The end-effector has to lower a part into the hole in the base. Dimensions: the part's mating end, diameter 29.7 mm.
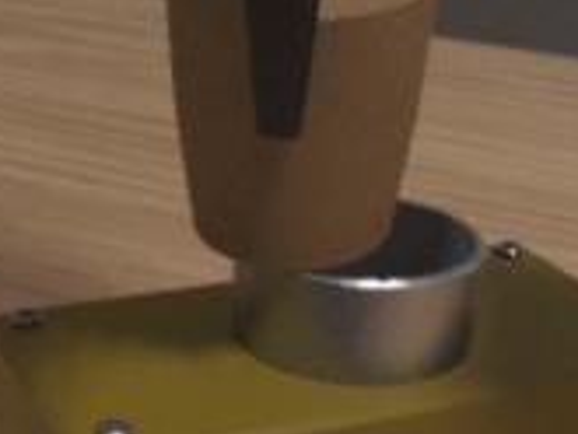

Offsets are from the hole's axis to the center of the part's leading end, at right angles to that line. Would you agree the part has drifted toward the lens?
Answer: Yes
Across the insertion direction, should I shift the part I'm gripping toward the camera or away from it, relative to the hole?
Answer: I should shift it away from the camera.
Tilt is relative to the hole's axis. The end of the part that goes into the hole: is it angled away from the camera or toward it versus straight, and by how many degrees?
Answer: Away from the camera, 9.1°
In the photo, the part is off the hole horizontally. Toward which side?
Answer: The left side
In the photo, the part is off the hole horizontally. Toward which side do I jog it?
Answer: The right side
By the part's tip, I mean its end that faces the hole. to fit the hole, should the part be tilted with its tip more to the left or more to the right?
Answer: left
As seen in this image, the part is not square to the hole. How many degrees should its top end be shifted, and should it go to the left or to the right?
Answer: 1.6 degrees, to the right
